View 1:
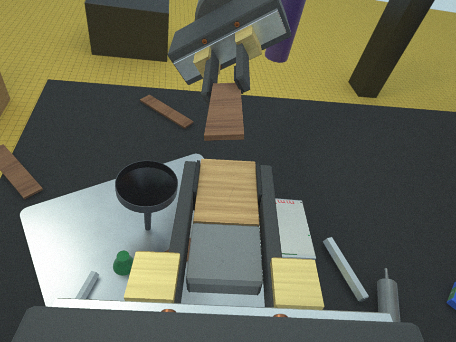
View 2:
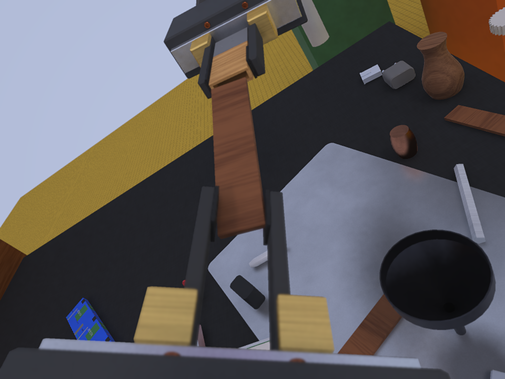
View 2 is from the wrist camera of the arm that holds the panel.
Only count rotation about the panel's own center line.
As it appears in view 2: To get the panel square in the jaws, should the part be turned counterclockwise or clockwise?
clockwise
